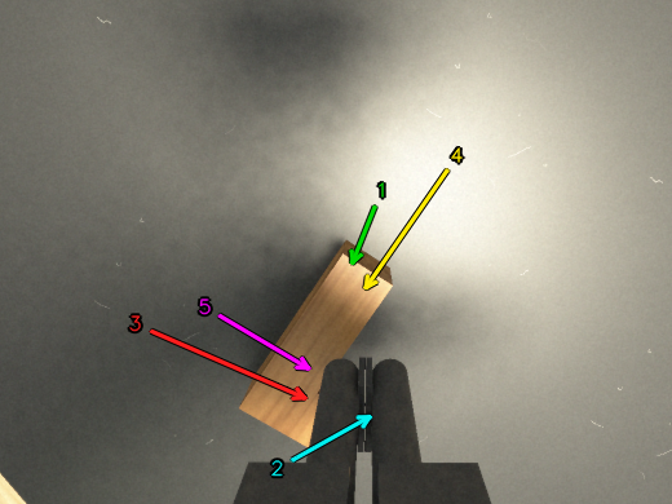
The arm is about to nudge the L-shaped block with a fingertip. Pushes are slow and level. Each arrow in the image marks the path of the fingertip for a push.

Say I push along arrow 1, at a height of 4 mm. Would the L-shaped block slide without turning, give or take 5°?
Yes.
